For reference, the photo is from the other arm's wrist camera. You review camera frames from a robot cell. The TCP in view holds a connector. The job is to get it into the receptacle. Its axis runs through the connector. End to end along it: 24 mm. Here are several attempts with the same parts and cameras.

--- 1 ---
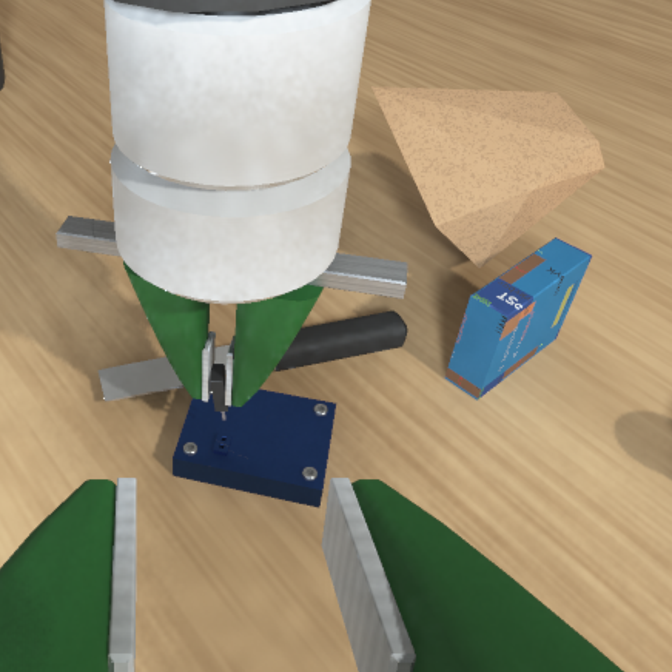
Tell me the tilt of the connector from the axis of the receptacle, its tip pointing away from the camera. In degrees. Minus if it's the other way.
+4
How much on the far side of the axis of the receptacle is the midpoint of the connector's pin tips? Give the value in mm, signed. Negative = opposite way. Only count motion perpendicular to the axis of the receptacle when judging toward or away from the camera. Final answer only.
+3.2
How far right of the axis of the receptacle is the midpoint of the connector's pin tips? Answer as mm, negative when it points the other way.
+0.3

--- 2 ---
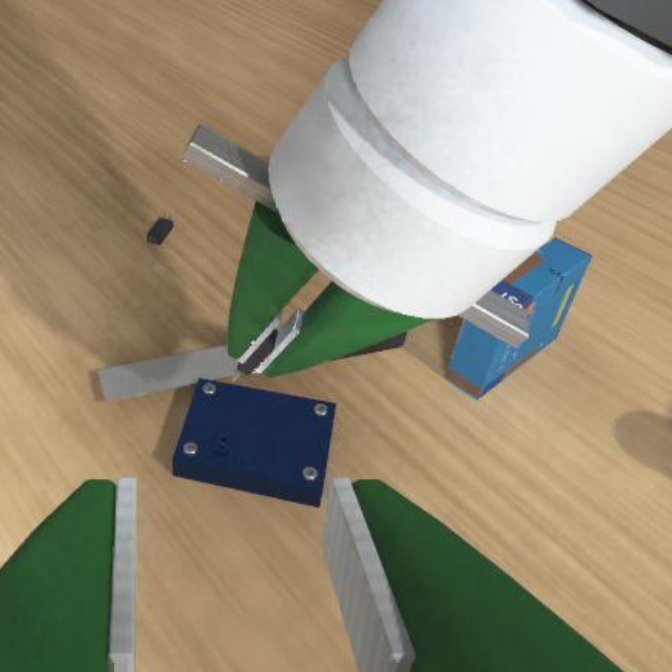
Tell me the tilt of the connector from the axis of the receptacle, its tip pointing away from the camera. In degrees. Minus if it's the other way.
+6
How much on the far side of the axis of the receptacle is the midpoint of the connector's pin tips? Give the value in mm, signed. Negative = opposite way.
-0.6
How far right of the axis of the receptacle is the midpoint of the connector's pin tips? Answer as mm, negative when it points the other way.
+3.2
